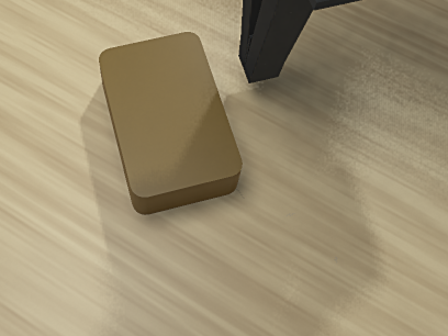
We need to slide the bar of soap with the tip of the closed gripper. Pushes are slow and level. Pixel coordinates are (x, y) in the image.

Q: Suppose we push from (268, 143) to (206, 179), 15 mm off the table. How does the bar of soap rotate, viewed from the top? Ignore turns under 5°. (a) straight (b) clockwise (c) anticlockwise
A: b
